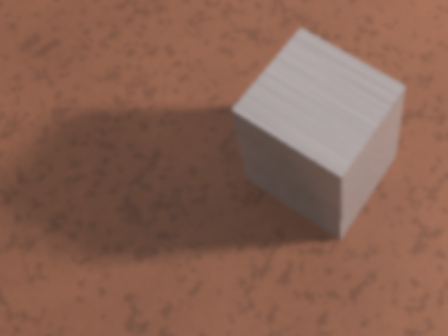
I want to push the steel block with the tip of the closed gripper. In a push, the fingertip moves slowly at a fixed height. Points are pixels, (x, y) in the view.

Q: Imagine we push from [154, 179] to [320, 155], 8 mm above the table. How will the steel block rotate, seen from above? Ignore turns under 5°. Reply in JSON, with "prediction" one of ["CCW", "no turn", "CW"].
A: {"prediction": "no turn"}
